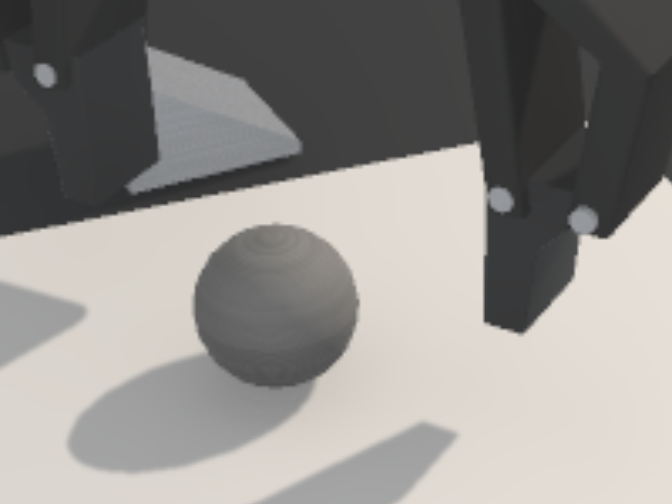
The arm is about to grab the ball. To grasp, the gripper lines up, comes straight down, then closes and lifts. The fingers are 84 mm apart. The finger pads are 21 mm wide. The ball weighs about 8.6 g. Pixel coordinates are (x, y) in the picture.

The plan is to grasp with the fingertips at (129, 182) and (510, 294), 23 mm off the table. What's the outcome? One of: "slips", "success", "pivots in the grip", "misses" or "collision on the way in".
slips
